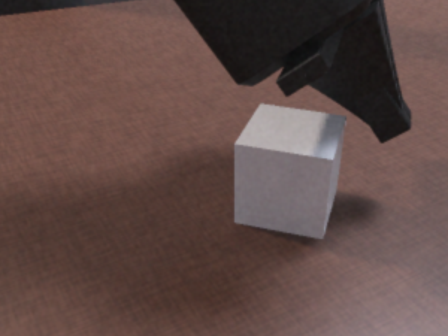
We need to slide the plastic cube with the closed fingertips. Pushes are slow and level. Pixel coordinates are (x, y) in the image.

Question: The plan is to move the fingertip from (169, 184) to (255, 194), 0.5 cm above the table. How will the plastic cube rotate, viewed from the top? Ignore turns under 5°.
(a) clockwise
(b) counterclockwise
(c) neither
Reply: c
